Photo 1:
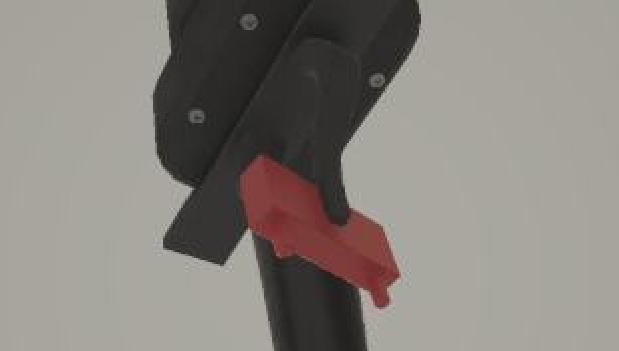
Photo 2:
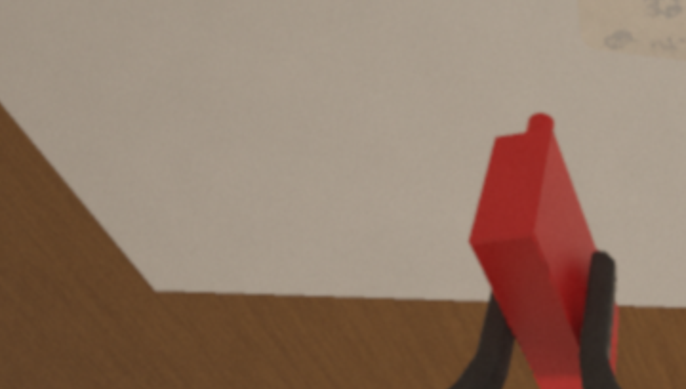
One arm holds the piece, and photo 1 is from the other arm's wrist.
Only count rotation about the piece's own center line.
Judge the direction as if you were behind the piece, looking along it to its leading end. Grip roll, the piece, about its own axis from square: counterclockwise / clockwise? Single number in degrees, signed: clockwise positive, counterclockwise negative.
-11
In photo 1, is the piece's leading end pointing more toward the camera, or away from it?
toward
